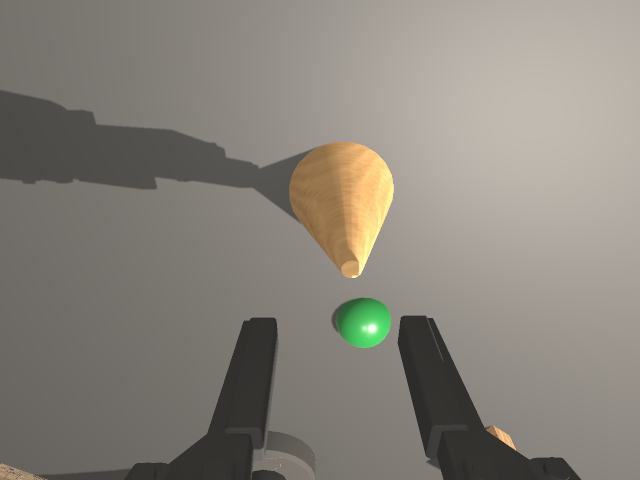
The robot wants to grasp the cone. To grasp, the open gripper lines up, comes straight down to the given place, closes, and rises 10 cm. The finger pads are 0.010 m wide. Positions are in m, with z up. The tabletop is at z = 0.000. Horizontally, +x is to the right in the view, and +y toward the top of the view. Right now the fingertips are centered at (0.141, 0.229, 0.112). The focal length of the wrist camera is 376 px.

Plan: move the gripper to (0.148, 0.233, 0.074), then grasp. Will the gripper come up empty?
No.

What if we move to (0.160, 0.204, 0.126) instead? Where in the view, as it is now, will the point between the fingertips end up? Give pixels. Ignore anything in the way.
(394, 420)

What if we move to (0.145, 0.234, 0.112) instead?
(348, 319)

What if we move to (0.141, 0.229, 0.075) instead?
(334, 268)

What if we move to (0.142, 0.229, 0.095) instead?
(336, 300)
